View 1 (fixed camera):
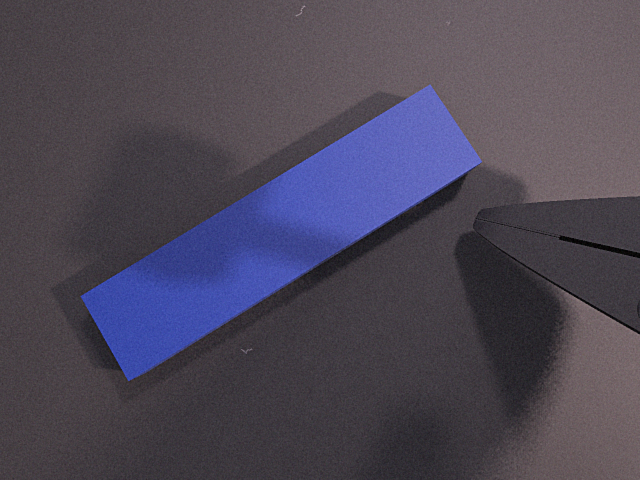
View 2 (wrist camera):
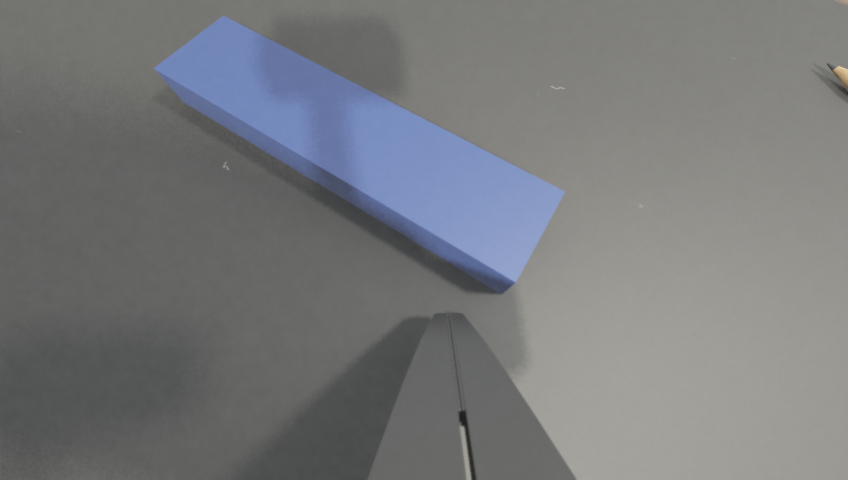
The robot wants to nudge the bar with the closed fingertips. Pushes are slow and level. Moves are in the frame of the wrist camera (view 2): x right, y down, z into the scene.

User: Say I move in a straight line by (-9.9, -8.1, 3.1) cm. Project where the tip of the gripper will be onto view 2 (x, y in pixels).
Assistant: (218, 117)

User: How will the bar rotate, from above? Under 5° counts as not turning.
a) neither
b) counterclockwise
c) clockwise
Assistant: a

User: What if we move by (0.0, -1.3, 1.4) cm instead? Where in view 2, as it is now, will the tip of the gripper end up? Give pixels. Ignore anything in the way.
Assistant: (445, 276)

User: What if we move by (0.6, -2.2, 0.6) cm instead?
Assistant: (463, 253)
